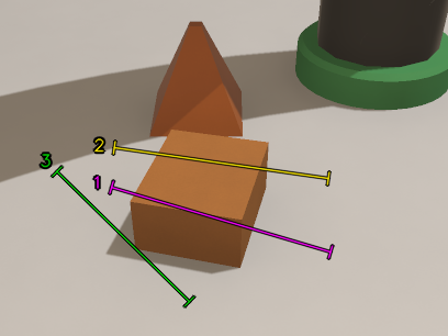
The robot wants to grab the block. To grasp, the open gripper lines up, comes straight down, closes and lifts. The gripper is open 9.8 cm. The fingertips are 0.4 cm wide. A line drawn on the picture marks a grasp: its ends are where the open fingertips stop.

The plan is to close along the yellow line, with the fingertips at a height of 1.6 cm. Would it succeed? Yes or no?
Yes
